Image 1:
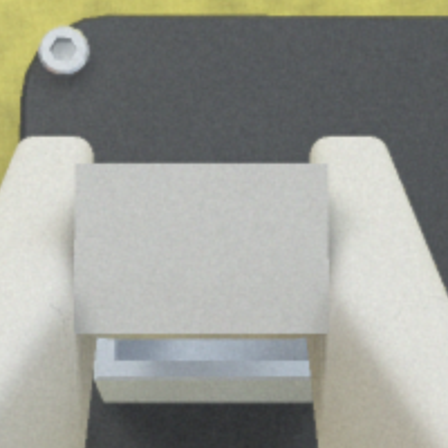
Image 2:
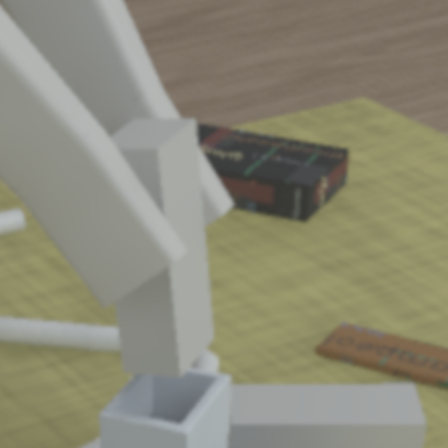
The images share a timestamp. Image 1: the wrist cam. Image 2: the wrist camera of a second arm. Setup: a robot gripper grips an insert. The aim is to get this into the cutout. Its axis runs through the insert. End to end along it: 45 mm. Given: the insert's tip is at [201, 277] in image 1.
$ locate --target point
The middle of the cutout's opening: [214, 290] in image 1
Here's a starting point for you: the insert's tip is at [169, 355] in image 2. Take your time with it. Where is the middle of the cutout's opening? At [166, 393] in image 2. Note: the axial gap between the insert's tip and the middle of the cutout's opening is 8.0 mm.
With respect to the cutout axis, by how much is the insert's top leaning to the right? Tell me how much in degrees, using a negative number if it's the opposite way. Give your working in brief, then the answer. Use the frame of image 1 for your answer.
Bottom at [201, 277]
30 mm back along its center line: [201, 260]
If it were straight, that would be at [208, 215]
The difference has a component of 7.3 px to the left
At about 12.18 px/mm, that's 7.3 / 12.18 = 0.6 mm
Its top leans asin(0.6 / 30) = 1° that way, so its bottom points to the right
Answer: -1

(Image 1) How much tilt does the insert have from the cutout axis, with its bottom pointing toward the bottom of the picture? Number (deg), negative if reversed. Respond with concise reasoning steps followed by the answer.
Bottom at [201, 277]
30 mm back along its center line: [201, 260]
If it were straight, that would be at [208, 215]
The difference has a component of 44.1 px toward the bottom of the picture
At about 11.95 px/mm, that's 44.1 / 11.95 = 3.7 mm
Its top leans asin(3.7 / 30) = 7° that way, so its bottom points toward the top of the picture
Answer: -7
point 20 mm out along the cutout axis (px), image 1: [220, 255]
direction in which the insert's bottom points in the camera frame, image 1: [0.00, 0.04, 1.00]
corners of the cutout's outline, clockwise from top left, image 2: [152, 364], [218, 377], [181, 424], [112, 410]
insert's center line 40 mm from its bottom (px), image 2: [148, 158]
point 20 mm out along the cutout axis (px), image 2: [167, 304]
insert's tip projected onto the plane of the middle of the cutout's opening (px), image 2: [169, 390]
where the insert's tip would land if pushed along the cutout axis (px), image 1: [200, 290]

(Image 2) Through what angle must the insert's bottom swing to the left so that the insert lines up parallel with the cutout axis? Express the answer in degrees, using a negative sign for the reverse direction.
6

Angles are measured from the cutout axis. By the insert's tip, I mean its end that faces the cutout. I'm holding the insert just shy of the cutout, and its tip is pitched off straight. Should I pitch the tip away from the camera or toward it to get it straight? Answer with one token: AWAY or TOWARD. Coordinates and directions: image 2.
AWAY

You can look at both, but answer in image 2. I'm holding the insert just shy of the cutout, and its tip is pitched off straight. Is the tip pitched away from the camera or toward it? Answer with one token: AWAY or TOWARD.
TOWARD
